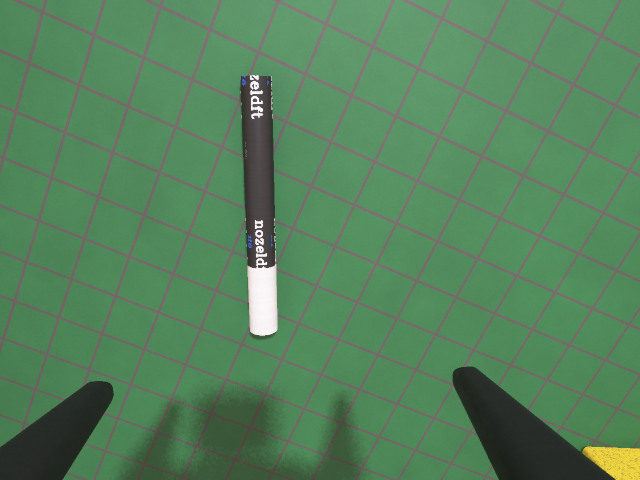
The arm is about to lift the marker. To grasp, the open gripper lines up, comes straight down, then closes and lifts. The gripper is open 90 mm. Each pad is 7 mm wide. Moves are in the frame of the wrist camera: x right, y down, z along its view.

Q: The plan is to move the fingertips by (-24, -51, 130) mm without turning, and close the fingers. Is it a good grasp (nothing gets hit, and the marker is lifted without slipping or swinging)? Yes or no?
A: No

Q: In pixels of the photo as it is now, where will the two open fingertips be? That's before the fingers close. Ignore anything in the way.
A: (171, 219) and (340, 213)

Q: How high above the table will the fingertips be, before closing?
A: 15 mm

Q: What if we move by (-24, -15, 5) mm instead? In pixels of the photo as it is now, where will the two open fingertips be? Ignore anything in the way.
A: (35, 328) and (361, 316)
